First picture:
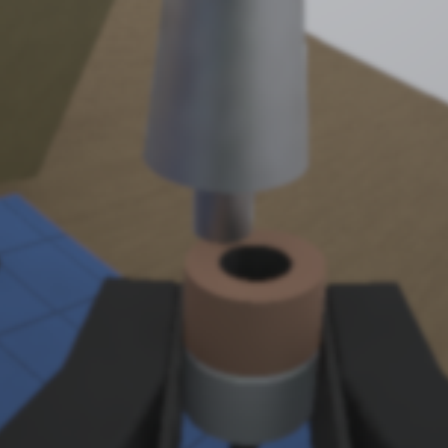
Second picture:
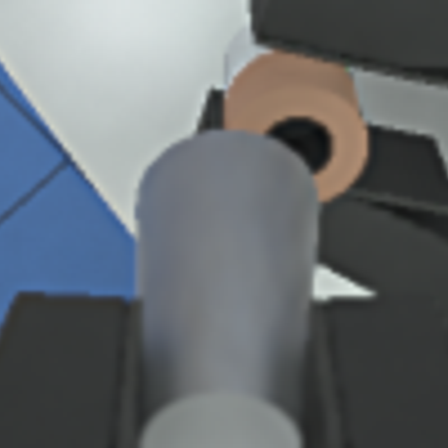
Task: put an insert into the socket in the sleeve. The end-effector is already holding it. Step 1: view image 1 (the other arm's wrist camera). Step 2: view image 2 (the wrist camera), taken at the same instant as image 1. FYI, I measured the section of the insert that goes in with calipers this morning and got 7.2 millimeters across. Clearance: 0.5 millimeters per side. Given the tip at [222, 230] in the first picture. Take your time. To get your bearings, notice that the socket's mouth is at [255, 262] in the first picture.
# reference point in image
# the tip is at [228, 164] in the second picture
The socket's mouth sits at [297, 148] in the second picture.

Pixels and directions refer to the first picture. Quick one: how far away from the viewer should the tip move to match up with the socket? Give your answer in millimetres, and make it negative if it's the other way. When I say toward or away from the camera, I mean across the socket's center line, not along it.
-7
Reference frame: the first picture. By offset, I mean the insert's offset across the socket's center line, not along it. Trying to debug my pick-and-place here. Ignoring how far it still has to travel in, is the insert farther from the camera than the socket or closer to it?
Farther
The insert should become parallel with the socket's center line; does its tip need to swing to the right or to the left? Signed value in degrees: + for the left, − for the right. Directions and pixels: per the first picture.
-1
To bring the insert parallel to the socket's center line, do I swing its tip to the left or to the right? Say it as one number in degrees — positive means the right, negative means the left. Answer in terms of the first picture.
+1
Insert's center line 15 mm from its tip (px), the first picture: [227, 121]
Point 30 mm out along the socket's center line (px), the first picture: [266, 22]
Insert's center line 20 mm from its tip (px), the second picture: [226, 253]
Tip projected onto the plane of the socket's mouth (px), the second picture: [228, 163]
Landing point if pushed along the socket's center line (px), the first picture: [222, 232]
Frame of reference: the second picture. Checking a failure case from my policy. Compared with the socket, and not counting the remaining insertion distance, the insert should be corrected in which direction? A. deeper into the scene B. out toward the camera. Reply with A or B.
B
